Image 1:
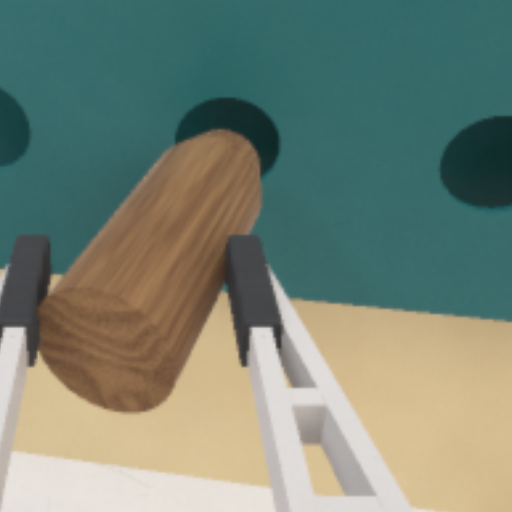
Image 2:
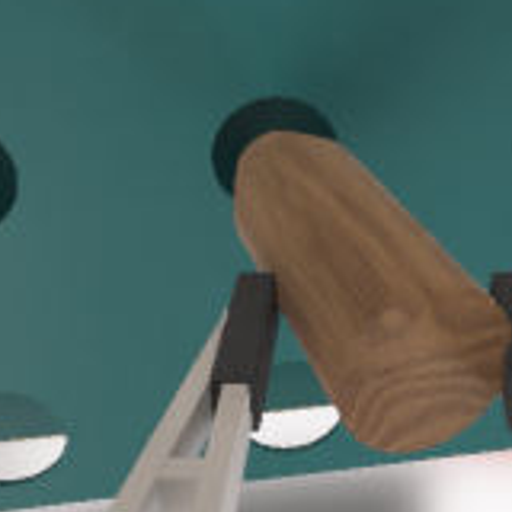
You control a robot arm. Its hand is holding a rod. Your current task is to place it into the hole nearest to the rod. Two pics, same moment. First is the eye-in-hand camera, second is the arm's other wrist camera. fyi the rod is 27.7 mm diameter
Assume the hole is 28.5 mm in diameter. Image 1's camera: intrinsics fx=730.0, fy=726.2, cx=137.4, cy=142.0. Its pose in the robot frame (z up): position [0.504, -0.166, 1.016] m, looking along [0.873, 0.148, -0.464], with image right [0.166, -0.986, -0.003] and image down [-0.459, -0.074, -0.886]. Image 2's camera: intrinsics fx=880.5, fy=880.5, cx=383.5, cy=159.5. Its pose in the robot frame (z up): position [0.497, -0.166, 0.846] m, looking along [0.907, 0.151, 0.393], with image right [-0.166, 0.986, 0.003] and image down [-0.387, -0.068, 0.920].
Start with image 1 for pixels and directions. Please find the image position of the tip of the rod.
[225, 161]
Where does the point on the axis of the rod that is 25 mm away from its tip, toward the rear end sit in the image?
[194, 208]
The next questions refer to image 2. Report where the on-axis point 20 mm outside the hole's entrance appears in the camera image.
[281, 194]
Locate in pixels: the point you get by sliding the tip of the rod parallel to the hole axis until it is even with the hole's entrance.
[276, 155]
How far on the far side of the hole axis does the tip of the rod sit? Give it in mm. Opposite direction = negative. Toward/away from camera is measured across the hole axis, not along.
0
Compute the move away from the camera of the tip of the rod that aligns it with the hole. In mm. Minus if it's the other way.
0
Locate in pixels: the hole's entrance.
[276, 157]
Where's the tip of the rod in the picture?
[278, 170]
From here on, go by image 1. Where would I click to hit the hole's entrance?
[226, 145]
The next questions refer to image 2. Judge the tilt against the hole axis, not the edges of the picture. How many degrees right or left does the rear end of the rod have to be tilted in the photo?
13° left.
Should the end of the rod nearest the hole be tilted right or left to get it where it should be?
right
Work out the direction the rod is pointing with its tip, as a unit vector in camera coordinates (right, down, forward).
[-0.38, -0.37, 0.85]
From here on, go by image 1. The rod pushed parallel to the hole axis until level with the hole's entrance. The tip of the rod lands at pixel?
[226, 146]
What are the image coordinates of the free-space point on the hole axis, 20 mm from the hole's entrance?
[222, 182]
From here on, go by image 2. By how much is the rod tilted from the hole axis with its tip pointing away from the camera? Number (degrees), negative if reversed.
-1
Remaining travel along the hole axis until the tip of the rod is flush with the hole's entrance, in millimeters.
8 mm
